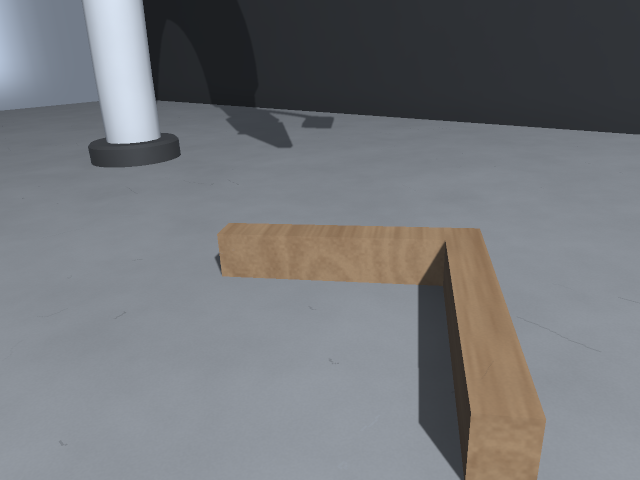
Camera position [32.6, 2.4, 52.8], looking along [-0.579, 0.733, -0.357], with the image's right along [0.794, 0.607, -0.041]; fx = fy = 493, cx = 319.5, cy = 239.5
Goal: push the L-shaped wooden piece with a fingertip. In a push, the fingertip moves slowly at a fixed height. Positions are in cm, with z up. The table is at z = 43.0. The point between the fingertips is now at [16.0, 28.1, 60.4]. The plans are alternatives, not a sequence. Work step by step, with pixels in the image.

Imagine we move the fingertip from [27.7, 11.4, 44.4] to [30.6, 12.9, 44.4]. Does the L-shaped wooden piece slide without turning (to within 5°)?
Center of mass: [398, 283]
Path: [398, 402] to [533, 414]
Looking along the push, its line passes 7.5 cm right of the center of mass.
Pushing on the right turns it counterclockwise.
Answer: No.

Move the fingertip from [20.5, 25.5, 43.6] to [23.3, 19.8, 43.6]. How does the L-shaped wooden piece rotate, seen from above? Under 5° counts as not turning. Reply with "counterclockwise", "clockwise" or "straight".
Center of mass: [398, 283]
Path: [407, 224] to [403, 272]
Looking along the push, its line passes 0.2 cm left of the center of mass.
That leaves almost no lever to turn it.
Answer: straight
